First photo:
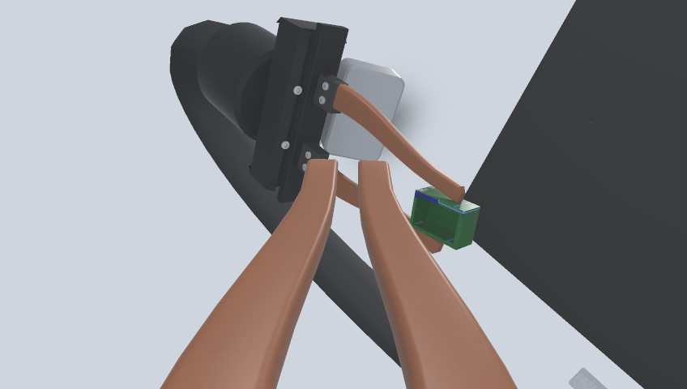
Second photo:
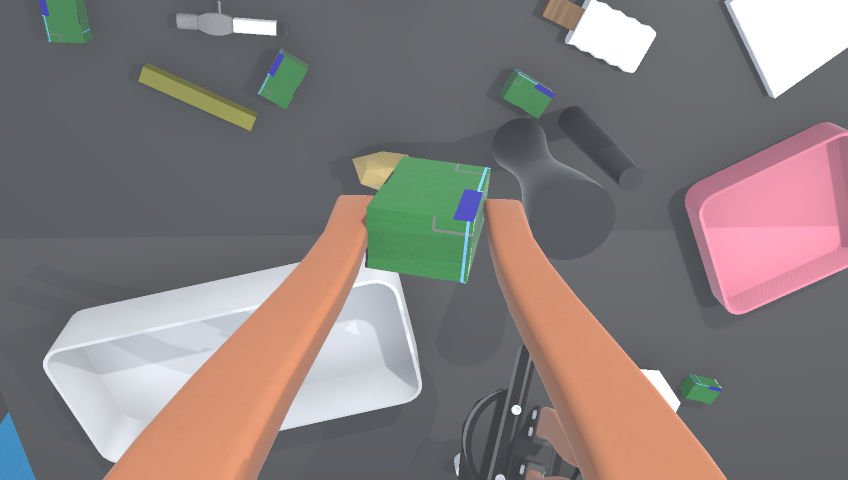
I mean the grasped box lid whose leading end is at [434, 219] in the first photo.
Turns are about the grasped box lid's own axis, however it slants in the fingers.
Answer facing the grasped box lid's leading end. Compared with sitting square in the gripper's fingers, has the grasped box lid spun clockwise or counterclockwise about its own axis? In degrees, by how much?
Counterclockwise, 10°
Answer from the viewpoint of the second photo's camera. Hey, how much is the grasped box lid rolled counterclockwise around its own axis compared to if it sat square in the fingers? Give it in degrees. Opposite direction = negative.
-10
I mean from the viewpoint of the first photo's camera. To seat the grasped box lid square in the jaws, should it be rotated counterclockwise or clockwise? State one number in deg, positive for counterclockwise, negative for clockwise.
-10
